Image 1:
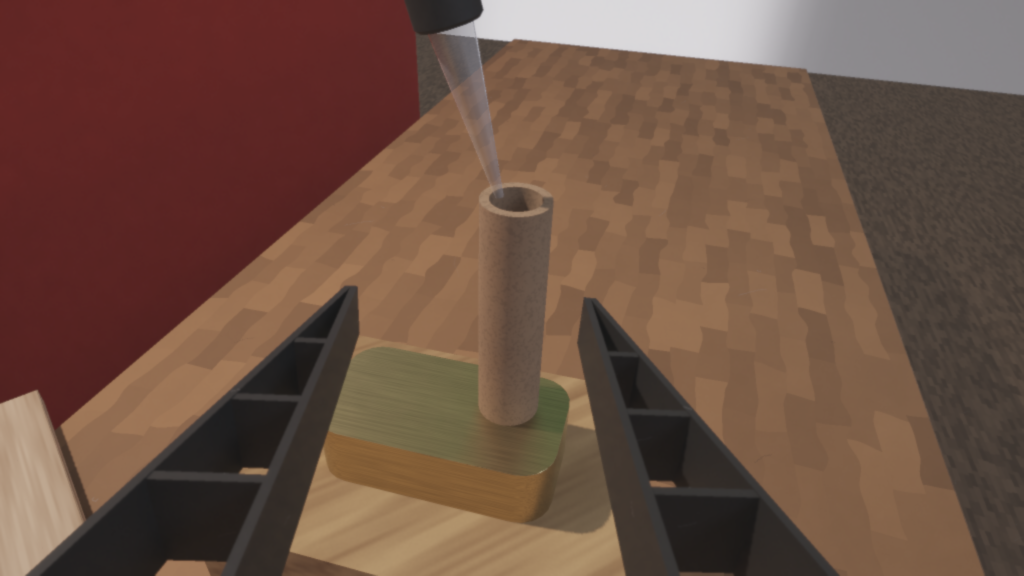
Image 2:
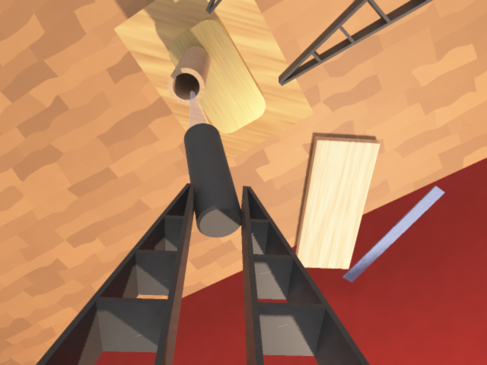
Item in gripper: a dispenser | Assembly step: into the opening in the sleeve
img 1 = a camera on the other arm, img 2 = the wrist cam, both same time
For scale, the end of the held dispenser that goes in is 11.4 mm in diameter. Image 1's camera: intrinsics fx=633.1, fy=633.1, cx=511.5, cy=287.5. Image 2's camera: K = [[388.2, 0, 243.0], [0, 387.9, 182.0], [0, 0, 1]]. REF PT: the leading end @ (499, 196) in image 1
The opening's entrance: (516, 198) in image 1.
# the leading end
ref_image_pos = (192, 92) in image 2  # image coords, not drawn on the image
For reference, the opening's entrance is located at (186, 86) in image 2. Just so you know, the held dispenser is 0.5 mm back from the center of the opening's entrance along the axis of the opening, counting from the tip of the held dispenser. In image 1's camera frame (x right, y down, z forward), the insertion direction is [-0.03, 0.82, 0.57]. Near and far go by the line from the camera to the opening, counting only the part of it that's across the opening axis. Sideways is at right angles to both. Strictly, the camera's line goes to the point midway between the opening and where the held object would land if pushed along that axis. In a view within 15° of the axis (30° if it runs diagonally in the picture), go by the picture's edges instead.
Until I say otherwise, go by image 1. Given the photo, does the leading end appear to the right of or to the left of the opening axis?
left
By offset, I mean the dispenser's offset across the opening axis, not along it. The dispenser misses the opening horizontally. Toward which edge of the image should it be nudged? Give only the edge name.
right
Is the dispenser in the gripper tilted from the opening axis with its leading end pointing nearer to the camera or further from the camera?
nearer
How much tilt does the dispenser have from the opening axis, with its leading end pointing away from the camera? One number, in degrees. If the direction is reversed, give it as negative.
-2.3
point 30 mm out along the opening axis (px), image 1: (520, 87)
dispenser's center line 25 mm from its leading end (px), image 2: (197, 116)
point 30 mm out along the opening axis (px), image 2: (180, 101)
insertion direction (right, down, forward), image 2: [-0.03, -0.46, 0.89]
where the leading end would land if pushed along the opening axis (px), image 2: (192, 92)
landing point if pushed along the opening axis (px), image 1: (499, 198)
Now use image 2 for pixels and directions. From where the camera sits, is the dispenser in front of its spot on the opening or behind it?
behind
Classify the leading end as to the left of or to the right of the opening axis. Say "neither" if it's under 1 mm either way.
right
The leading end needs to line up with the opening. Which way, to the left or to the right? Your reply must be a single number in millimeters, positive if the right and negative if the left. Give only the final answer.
-4
